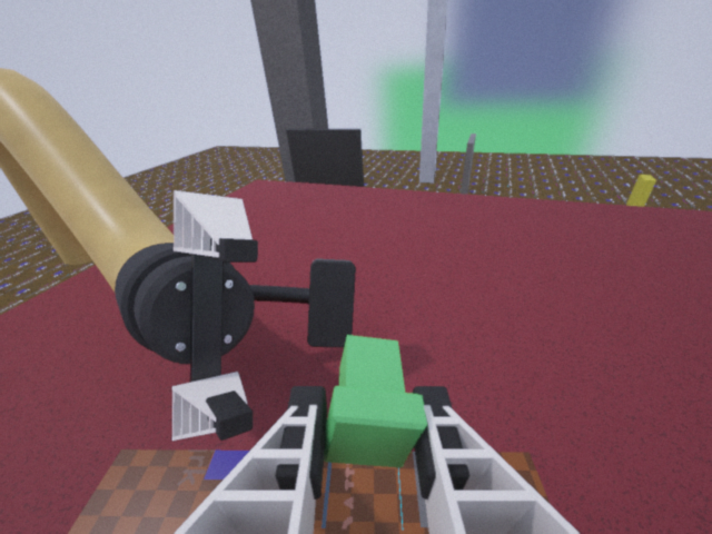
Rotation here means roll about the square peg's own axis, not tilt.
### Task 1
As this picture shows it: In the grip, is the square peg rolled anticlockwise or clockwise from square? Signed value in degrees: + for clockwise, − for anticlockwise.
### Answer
+10
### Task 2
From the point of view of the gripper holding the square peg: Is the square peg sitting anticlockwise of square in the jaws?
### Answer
no
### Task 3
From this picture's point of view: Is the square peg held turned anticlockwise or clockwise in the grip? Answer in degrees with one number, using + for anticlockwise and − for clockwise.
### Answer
-10
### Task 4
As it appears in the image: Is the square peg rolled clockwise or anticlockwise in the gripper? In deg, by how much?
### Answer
clockwise, 10°
